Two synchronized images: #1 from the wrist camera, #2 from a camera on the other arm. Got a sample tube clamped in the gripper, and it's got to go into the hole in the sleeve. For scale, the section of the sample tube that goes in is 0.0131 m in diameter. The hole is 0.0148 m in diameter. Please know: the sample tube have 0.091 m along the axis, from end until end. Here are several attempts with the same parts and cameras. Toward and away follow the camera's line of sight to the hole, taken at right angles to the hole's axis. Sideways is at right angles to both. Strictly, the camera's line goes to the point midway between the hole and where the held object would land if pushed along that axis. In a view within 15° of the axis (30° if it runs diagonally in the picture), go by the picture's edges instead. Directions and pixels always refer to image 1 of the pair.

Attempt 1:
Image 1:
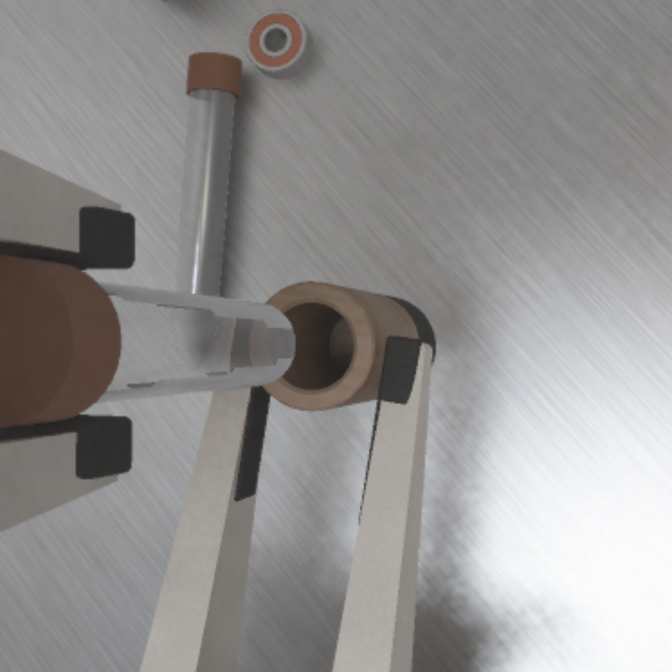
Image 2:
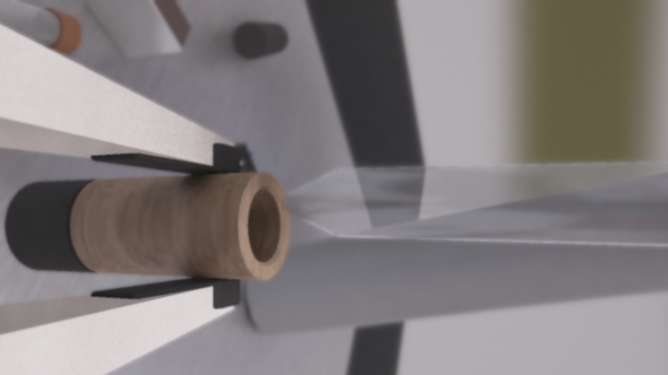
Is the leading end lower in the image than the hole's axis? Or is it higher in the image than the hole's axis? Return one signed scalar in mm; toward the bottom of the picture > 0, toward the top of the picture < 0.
-0.3
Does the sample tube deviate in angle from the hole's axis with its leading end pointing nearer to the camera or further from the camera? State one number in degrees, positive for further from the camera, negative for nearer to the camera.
1.1
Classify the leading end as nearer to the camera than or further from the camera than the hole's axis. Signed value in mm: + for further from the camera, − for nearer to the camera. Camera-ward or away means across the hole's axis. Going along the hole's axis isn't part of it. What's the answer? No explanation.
4.7
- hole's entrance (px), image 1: (310, 346)
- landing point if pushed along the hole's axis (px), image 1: (283, 344)
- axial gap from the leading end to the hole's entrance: 4.1 mm

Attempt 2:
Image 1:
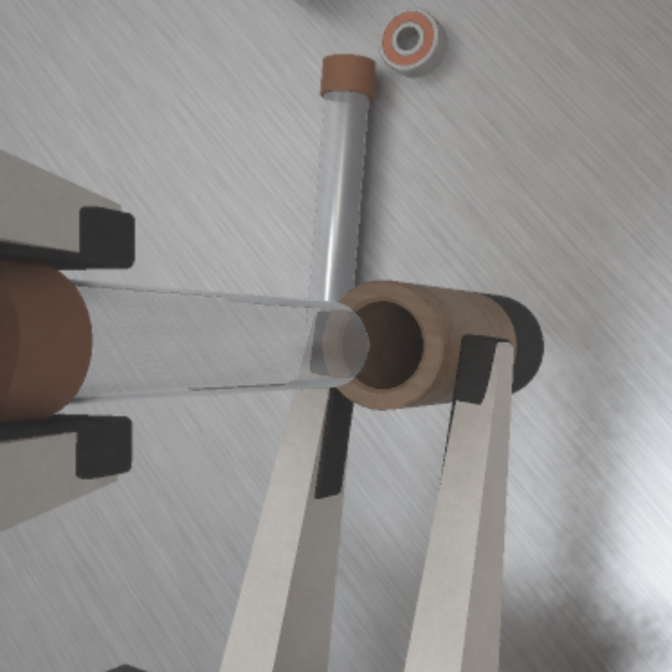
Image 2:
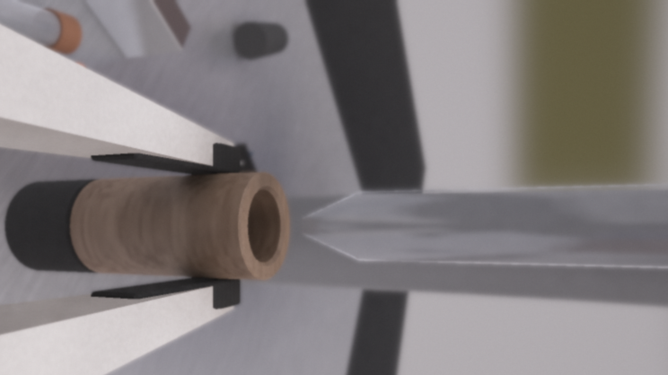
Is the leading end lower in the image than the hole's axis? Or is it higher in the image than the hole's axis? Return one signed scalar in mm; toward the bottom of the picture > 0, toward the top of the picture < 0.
0.0
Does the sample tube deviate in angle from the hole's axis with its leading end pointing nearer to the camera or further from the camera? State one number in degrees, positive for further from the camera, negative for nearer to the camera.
0.0
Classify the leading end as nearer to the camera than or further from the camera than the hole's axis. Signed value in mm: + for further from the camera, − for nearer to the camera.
0.0
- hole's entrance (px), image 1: (380, 345)
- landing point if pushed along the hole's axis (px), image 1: (380, 345)
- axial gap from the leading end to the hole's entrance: 8.0 mm

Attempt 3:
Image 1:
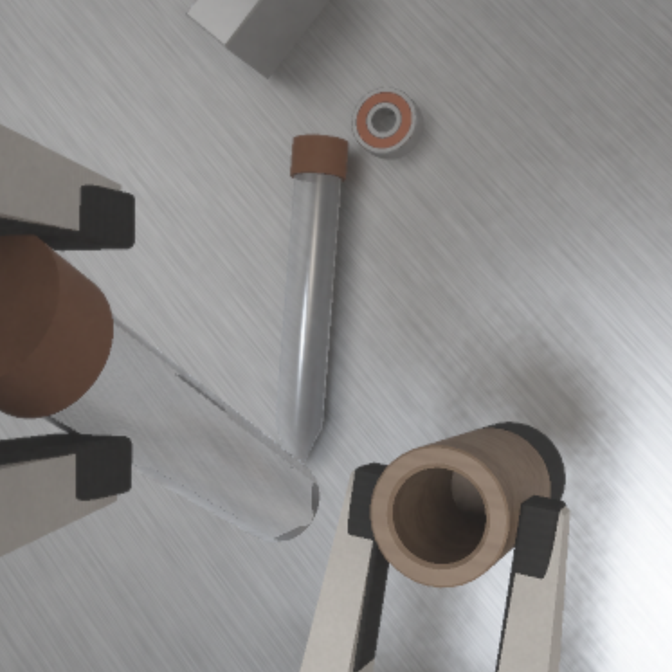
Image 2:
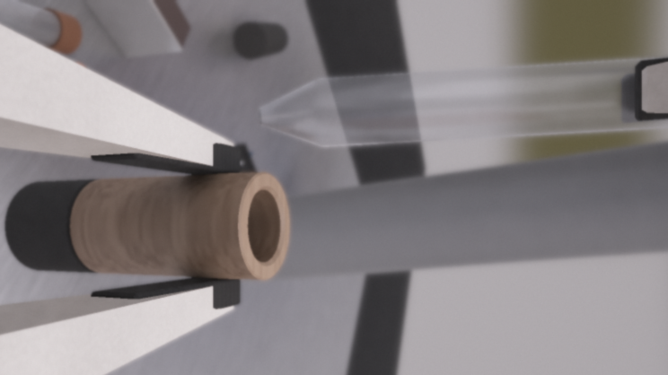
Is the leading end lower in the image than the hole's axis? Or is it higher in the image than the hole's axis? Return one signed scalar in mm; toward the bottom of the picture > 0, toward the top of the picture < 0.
-8.6
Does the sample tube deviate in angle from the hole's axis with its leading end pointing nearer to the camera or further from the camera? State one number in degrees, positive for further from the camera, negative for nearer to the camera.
9.3
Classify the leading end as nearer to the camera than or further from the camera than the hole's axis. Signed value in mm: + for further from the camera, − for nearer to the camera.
20.0
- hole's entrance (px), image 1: (437, 516)
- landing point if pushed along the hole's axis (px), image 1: (305, 515)
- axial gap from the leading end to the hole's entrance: 0.7 mm

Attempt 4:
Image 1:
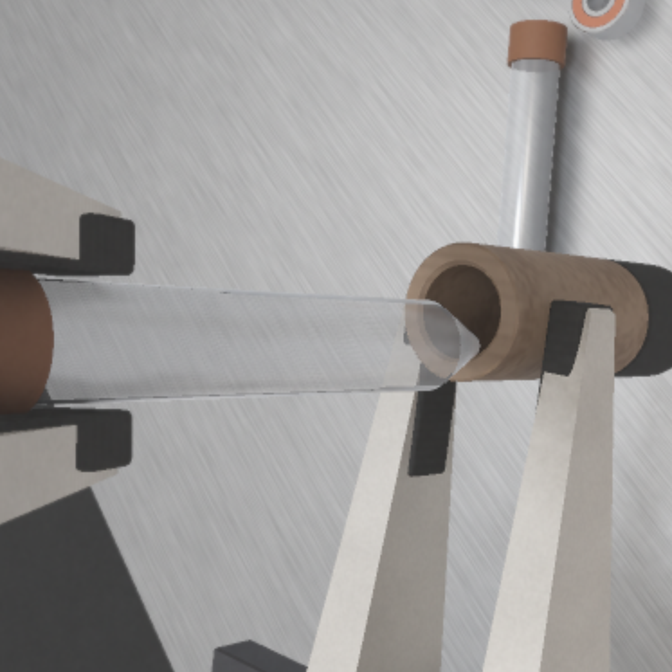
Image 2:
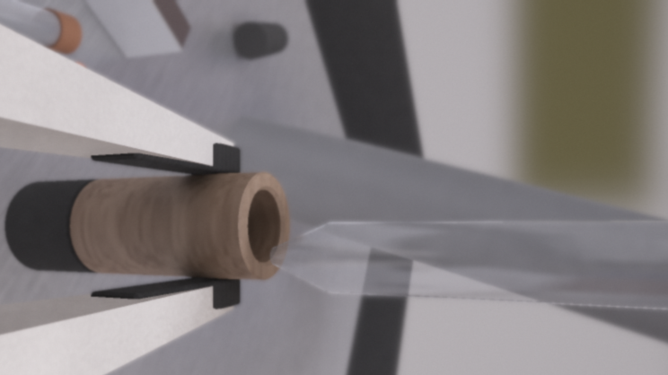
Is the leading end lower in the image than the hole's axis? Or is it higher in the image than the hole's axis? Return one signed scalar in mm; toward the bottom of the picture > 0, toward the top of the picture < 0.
5.2
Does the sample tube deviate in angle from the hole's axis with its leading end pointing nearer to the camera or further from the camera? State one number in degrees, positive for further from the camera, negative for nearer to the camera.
0.0
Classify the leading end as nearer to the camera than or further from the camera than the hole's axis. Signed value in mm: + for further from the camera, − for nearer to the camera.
-5.2
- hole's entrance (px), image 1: (458, 311)
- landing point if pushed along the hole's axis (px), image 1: (484, 346)
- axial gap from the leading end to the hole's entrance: 3.7 mm
